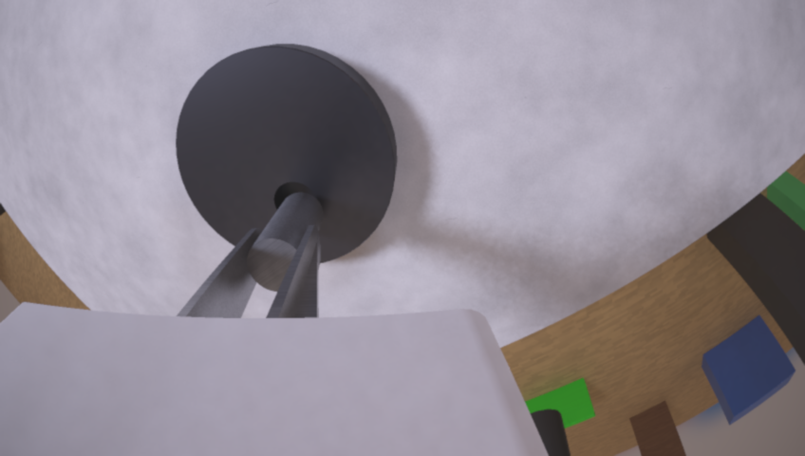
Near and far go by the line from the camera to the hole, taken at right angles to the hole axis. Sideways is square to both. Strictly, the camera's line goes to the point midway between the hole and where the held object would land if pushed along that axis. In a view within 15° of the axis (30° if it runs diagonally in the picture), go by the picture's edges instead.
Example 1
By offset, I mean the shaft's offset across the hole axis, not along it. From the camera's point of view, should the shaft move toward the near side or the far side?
Toward the near side.

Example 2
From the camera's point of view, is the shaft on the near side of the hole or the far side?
The far side.

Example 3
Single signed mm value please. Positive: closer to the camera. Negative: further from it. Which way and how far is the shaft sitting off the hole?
-1.8

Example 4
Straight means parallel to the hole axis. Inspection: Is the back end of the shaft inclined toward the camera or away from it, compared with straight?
The back end is inclined 13° toward the camera.

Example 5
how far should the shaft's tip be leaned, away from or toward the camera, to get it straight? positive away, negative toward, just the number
-13°

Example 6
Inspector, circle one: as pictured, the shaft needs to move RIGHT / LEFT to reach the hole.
Left

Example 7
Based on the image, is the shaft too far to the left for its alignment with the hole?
No
